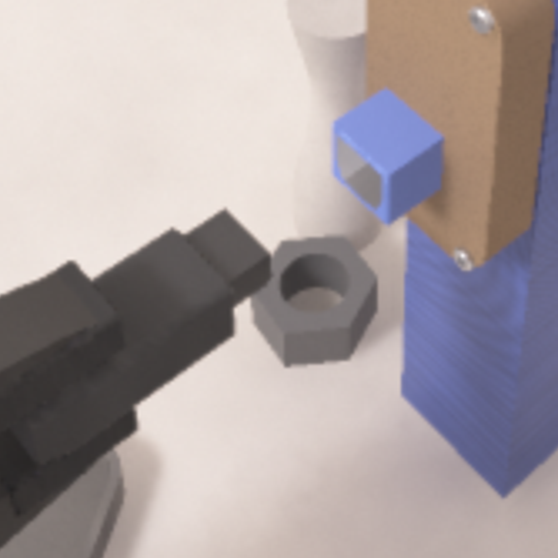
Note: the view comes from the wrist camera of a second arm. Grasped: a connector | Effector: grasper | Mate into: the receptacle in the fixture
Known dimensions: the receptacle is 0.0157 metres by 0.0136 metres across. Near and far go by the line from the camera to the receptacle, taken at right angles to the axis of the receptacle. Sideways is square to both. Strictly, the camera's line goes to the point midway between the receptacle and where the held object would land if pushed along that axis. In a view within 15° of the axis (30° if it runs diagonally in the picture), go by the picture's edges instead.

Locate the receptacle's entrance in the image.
[358, 175]
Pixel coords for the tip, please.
[249, 249]
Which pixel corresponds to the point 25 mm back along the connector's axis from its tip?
[141, 323]
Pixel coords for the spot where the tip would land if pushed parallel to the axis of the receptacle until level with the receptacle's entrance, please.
[358, 175]
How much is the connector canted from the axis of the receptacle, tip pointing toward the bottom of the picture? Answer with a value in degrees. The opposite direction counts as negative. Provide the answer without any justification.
0
